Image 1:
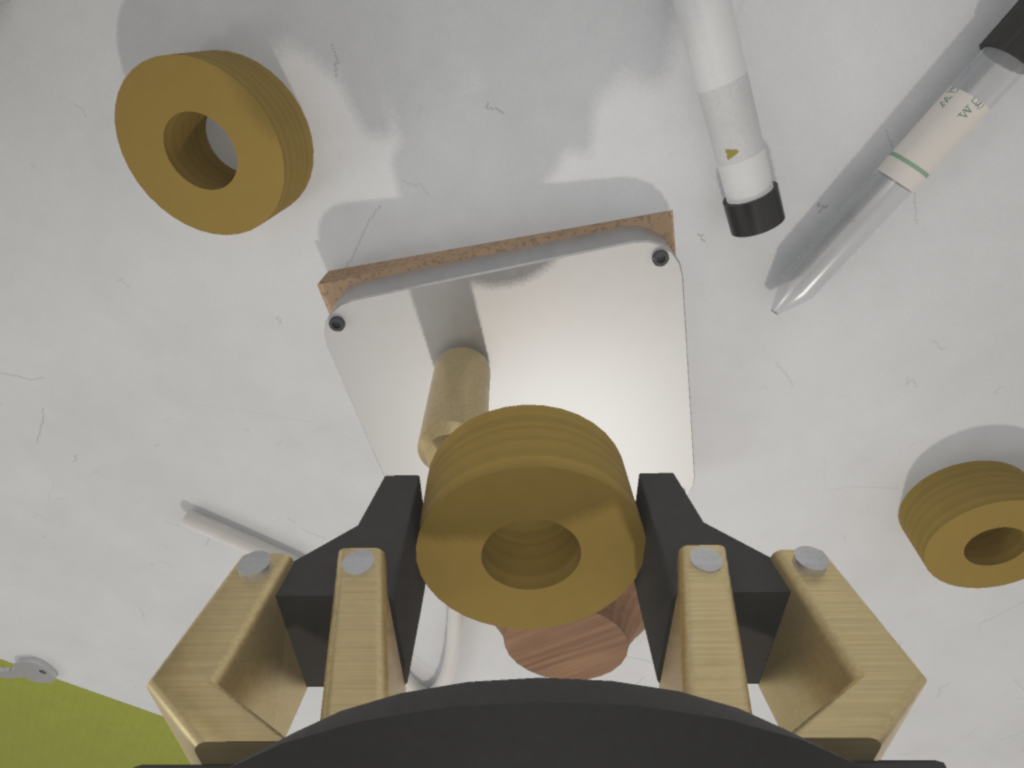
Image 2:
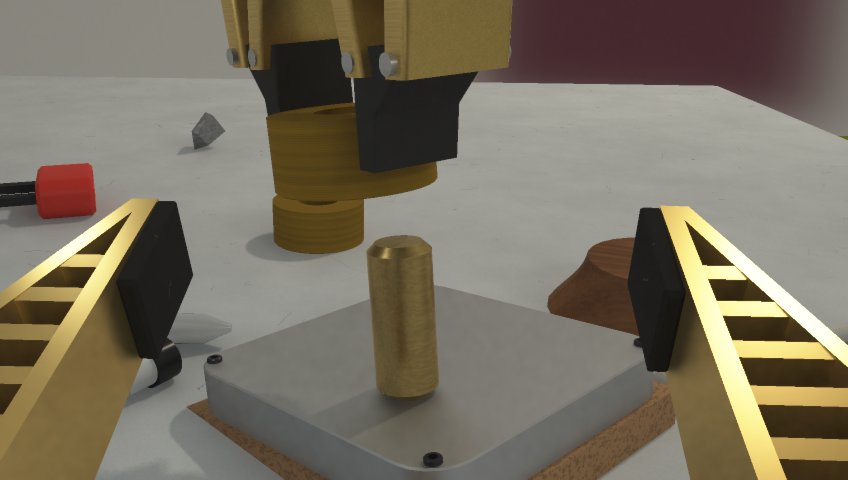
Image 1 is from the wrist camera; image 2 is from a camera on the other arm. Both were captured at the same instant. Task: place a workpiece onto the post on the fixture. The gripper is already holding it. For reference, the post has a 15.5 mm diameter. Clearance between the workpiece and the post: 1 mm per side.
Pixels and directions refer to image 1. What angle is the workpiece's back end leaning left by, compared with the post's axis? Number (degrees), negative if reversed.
-1

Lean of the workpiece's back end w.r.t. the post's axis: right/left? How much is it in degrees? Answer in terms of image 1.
1 degree right

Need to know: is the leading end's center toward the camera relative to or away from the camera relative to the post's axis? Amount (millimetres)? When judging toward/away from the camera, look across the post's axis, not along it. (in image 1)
2 mm toward

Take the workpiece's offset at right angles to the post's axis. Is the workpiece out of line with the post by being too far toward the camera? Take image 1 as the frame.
Yes

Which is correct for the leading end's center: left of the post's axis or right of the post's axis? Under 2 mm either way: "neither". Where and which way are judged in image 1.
Right

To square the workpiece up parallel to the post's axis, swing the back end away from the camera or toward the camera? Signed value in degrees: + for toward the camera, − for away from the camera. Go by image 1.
-1
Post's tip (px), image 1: (451, 455)
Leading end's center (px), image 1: (526, 486)
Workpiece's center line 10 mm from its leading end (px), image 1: (529, 522)
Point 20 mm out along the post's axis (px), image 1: (442, 521)
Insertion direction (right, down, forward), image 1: [-0.01, -0.53, 0.85]
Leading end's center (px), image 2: (356, 183)
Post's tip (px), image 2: (398, 241)
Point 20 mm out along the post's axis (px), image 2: (393, 156)
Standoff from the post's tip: 12 mm
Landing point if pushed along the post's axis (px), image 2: (360, 230)
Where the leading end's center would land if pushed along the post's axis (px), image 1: (525, 450)

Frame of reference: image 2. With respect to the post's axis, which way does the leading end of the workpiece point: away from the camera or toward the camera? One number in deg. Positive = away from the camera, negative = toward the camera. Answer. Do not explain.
0

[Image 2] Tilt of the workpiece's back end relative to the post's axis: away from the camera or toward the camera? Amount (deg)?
0 degrees
